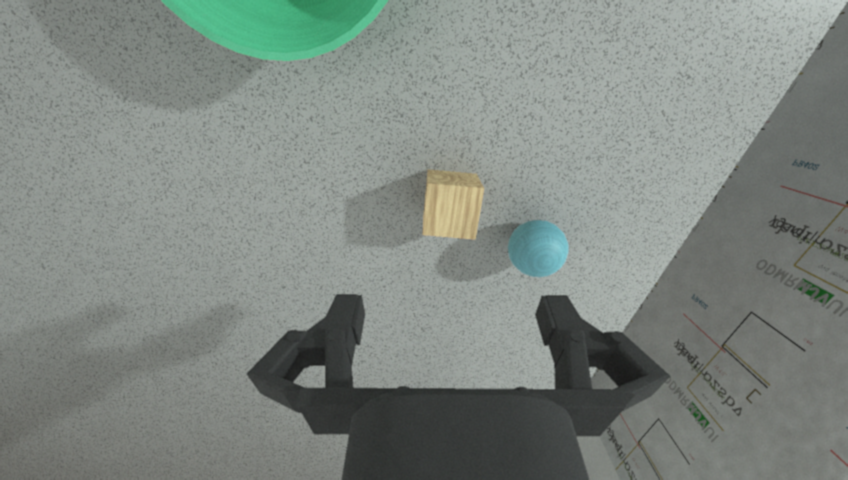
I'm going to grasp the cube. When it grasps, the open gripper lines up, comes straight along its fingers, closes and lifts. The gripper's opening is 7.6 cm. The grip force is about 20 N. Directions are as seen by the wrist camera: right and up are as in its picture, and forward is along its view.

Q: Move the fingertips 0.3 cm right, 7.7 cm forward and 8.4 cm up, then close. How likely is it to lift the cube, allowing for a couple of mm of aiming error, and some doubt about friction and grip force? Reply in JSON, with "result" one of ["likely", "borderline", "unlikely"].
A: {"result": "borderline"}

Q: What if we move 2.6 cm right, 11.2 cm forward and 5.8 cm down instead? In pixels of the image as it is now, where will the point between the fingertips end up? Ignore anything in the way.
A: [473, 352]

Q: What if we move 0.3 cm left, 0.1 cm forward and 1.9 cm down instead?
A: [444, 347]

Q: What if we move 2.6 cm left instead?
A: [391, 304]

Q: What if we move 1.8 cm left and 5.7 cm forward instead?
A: [413, 286]

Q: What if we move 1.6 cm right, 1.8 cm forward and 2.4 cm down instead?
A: [479, 345]

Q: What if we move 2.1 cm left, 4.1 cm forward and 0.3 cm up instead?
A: [406, 285]

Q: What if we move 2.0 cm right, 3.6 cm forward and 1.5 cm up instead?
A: [482, 264]
